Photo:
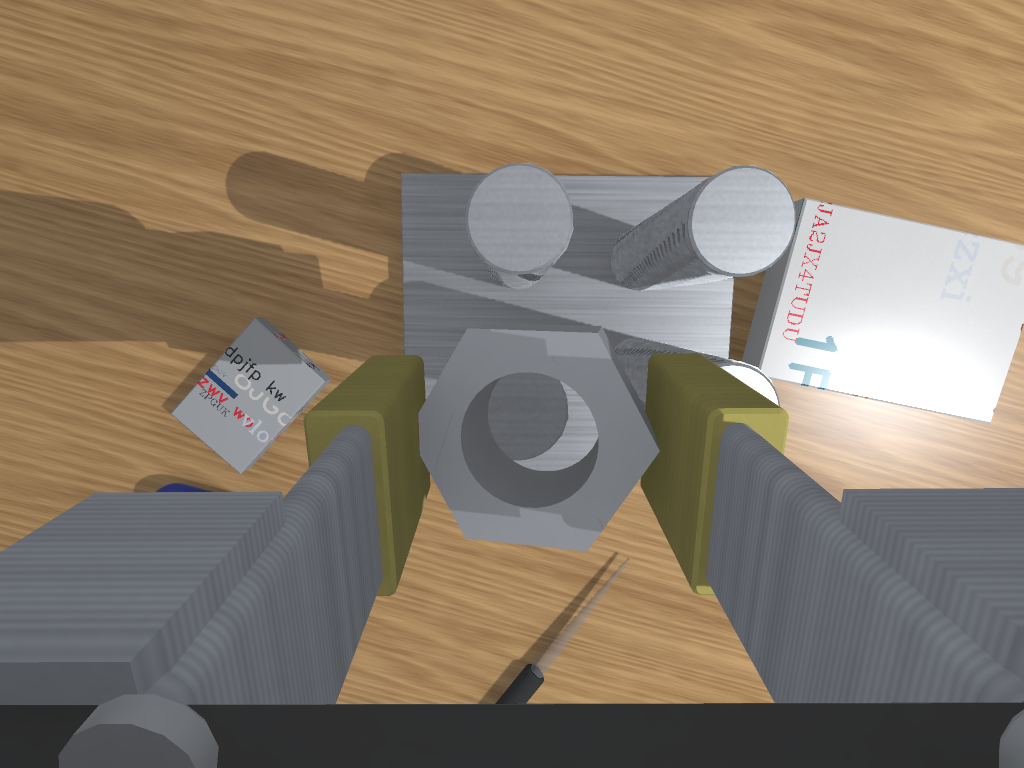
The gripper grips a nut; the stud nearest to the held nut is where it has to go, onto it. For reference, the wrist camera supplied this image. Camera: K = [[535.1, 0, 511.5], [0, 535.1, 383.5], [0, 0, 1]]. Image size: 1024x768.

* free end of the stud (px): [516, 411]
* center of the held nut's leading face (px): [543, 415]
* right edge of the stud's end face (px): [565, 411]
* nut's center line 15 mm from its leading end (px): [530, 437]
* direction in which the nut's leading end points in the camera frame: [0.19, -0.16, 0.97]
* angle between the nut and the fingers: 13°

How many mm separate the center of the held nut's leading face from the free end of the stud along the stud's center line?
Hard to tell from nearly end-on: probably 0 to 10 mm. A look from the side would settle it.
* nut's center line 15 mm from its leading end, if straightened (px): [549, 436]
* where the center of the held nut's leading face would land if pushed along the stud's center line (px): [542, 409]

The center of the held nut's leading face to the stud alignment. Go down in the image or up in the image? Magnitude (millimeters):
0 mm

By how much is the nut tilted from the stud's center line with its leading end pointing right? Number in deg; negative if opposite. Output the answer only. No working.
11

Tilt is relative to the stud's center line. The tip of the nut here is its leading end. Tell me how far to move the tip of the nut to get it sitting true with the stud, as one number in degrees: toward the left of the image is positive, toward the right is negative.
11°

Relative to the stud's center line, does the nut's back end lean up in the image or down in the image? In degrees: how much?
down, 1°
